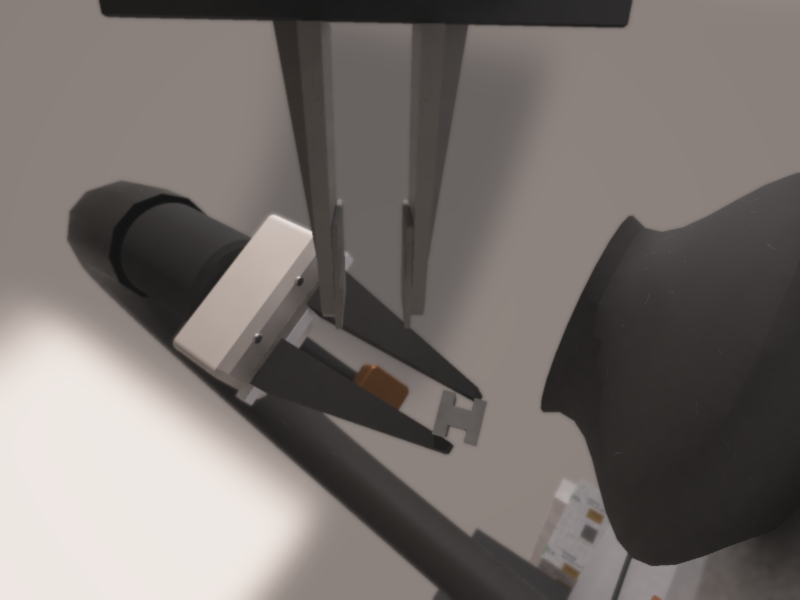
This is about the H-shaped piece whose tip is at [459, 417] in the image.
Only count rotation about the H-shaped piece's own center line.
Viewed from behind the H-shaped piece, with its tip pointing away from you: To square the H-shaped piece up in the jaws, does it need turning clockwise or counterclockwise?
counterclockwise
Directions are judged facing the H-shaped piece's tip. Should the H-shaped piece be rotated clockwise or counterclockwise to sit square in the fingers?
clockwise
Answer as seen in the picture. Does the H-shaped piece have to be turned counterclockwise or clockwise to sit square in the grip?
clockwise
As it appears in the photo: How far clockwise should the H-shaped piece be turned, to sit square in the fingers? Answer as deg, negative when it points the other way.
+16
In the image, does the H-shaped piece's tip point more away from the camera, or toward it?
toward
